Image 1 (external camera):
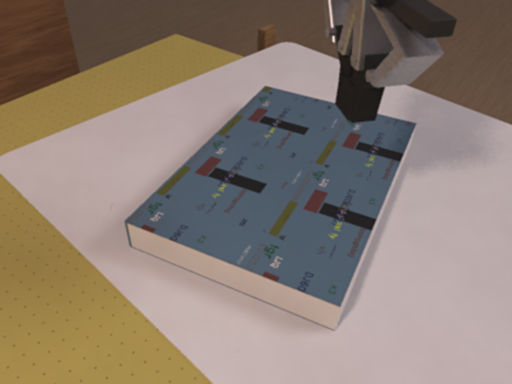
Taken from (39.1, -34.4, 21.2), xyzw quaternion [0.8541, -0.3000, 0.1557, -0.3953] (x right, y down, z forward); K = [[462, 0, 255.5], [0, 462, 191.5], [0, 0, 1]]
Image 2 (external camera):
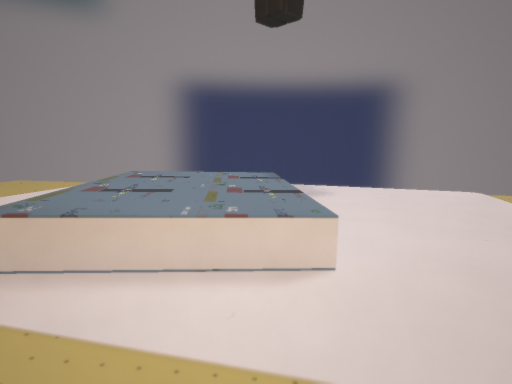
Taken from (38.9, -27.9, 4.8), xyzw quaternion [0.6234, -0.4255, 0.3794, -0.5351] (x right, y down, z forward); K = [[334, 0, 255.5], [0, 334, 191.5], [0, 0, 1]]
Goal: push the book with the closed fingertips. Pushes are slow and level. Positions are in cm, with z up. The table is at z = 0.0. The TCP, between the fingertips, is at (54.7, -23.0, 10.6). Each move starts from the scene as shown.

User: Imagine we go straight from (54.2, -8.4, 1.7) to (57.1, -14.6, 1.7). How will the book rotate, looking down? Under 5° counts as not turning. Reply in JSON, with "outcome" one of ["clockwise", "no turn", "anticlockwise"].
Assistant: {"outcome": "no turn"}

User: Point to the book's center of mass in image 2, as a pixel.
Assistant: (191, 200)

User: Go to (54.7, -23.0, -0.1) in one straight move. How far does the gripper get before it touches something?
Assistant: About 8.5 cm

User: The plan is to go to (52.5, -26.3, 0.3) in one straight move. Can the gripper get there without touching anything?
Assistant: No.

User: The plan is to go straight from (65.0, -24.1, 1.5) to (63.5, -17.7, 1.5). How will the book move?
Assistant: It slides, and turns counterclockwise by about 15° (seen from above).
